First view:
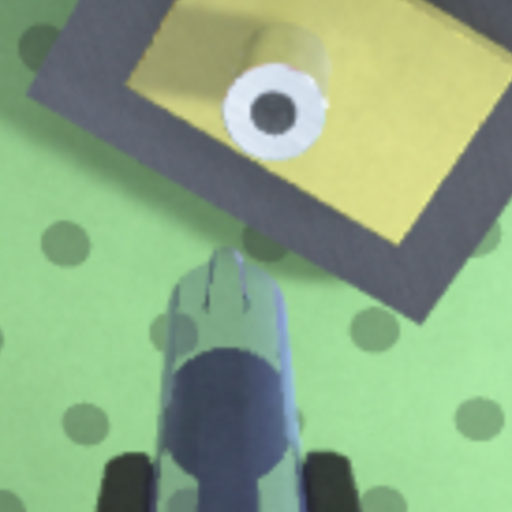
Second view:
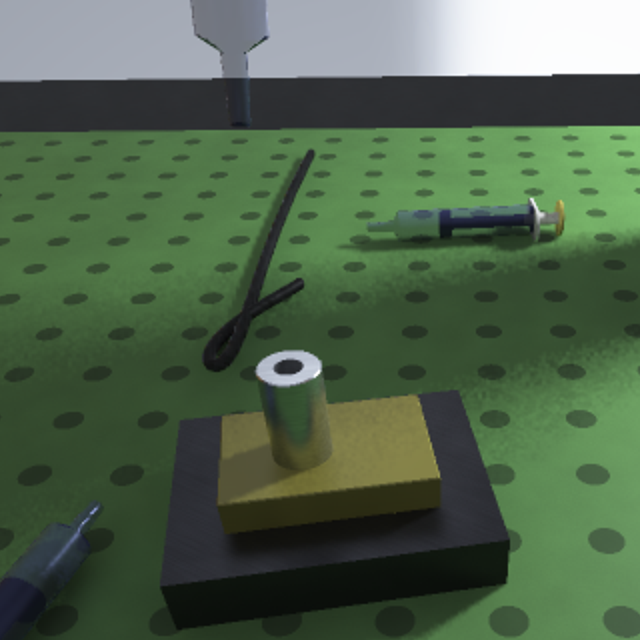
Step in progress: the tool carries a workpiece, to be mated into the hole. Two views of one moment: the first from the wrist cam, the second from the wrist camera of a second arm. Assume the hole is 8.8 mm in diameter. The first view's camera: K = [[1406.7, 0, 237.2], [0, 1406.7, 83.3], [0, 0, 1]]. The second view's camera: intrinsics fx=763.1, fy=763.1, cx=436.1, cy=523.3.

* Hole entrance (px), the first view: (273, 113)
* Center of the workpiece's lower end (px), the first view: (226, 261)
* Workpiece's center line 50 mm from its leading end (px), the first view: (227, 446)
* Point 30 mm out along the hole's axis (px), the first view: (261, 168)
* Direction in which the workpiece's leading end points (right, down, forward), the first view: [-0.01, -0.28, 0.96]
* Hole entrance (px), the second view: (288, 367)
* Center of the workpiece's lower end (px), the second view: (240, 124)
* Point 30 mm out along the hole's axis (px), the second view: (271, 269)
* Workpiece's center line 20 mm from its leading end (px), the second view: (230, 21)
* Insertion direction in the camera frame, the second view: [0.01, 0.72, 0.69]
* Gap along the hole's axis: 65.8 mm
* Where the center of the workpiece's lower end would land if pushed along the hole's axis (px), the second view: (283, 371)
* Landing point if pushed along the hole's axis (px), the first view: (261, 118)

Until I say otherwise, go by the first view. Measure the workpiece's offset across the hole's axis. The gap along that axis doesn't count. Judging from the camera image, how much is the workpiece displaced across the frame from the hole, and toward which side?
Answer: 1.9 mm toward the left

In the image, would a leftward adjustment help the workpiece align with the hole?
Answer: No

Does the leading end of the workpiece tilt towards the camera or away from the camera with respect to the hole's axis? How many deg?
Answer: Away, 2 degrees

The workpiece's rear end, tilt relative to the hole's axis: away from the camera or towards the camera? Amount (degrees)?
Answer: Towards, 2 degrees

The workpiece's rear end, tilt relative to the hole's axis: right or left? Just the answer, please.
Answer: Right

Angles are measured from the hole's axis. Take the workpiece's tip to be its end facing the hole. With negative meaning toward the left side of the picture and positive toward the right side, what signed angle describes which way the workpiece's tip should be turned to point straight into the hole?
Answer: +6°

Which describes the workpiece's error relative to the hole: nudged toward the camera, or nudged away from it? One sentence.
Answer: It's nudged away from the camera.
